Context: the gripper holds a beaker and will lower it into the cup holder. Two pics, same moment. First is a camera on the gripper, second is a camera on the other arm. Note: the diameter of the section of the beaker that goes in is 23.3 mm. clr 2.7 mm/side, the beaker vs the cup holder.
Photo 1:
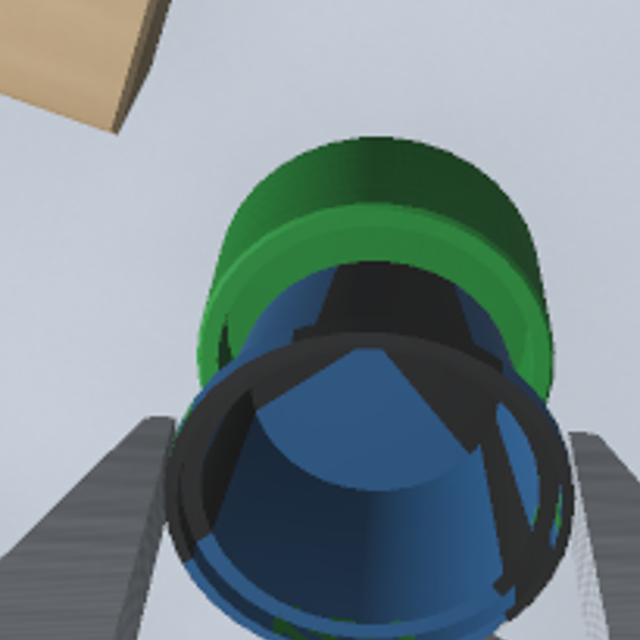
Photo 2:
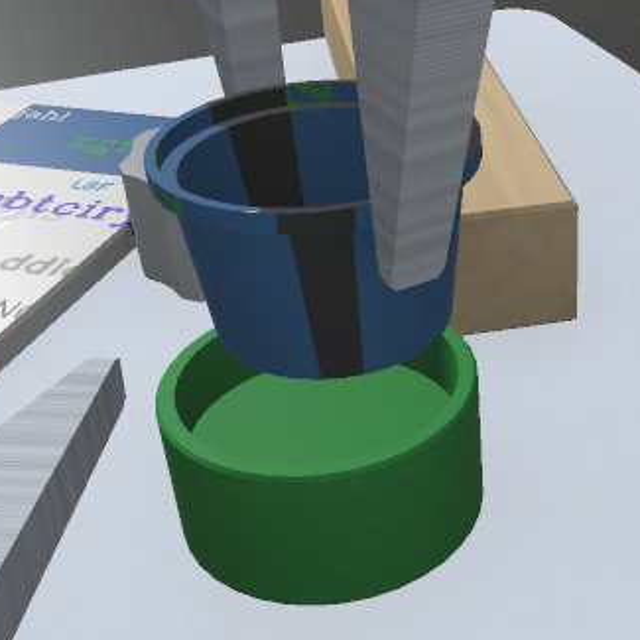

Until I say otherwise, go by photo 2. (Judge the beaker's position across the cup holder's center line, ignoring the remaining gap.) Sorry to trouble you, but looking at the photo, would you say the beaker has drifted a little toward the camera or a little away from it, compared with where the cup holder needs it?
away
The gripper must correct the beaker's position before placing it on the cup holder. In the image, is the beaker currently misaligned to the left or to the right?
To the right
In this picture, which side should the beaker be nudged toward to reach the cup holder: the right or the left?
It should be nudged toward the left.
